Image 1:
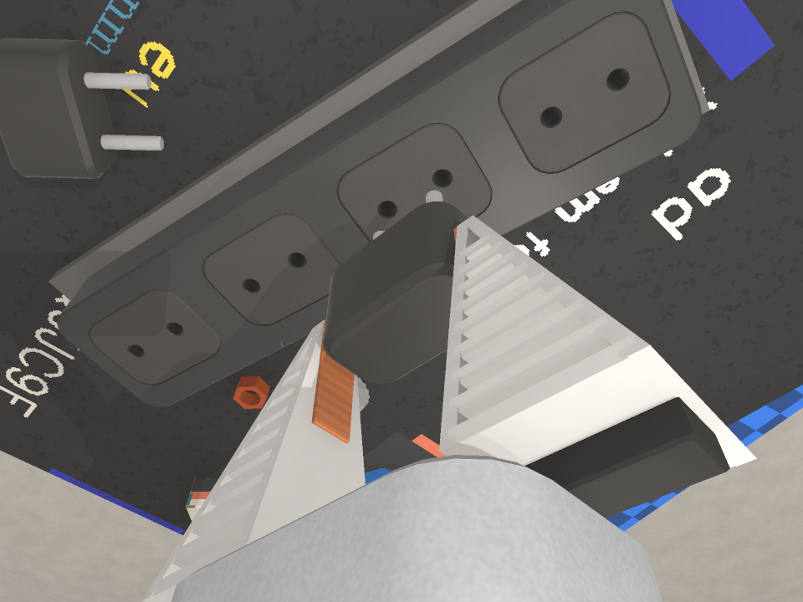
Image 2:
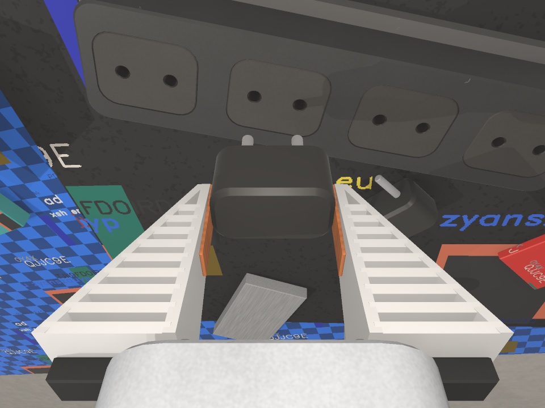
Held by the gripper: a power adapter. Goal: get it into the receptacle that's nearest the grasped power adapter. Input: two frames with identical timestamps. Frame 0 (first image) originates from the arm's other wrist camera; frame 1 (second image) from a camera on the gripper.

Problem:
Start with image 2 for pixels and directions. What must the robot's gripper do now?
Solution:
Swing the power adapter's back end 3.4° left and 5.8° farther from the camera, pivoting on its tip. Turn it 10.1° clockwise, as seen from its back end. Move the power adapter 4 mm closer to the camera. Then slide it straight in.
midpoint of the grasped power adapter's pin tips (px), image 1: (406, 216)
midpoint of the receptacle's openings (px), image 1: (414, 194)
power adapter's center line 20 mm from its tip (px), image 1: (407, 264)
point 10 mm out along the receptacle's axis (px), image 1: (414, 210)
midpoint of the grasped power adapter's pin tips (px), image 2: (272, 138)
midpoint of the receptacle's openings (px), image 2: (277, 101)
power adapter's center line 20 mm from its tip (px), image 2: (272, 171)
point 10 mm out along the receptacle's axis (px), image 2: (275, 115)
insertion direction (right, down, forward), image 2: [0.07, -0.74, 0.66]
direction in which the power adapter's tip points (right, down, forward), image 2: [0.00, -0.68, 0.73]
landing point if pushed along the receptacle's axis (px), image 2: (275, 108)
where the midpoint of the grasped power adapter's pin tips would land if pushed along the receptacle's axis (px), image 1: (407, 184)
